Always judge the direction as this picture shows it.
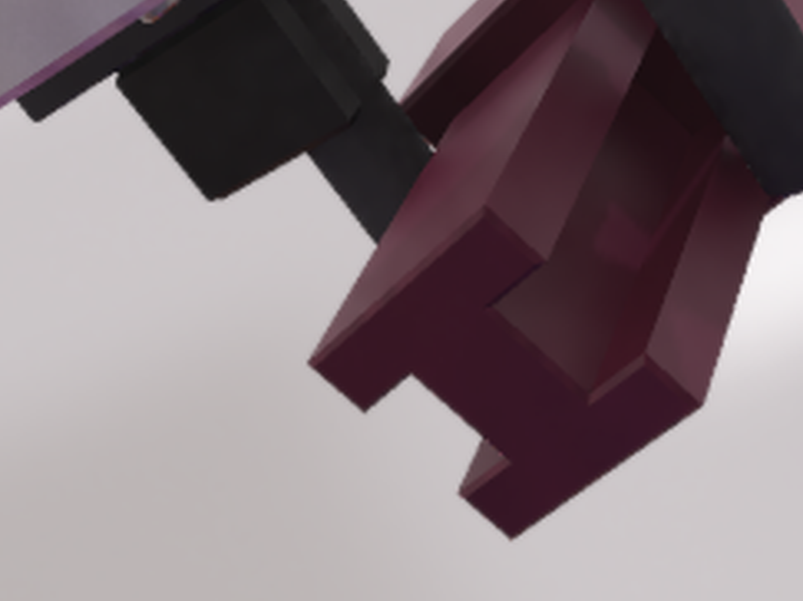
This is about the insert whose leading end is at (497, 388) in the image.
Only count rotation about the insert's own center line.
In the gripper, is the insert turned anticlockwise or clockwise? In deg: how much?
Anticlockwise, 13°

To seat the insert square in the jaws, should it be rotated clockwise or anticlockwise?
Clockwise
